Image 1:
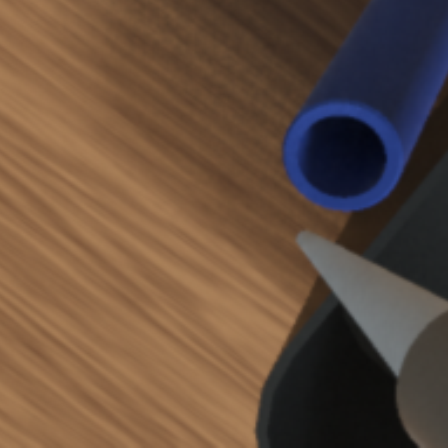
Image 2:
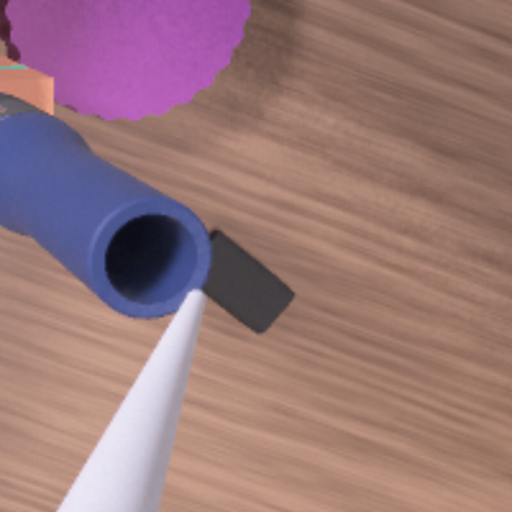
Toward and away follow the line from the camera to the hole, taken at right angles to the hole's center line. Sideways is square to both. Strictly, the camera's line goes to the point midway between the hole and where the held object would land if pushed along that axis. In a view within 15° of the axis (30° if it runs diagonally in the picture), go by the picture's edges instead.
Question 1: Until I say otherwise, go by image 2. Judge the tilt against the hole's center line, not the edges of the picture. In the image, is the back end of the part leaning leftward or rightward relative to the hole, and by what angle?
Leftward, 25°
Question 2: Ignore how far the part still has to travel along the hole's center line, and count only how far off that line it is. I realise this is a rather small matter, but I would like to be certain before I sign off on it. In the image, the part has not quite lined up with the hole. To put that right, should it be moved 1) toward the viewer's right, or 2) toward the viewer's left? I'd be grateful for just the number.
1
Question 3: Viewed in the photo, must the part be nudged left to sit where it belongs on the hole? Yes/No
No
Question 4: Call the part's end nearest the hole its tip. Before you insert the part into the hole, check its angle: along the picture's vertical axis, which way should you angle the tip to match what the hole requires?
Down
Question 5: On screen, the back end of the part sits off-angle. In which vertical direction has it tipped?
Down
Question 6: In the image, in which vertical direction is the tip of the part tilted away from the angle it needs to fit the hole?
Up
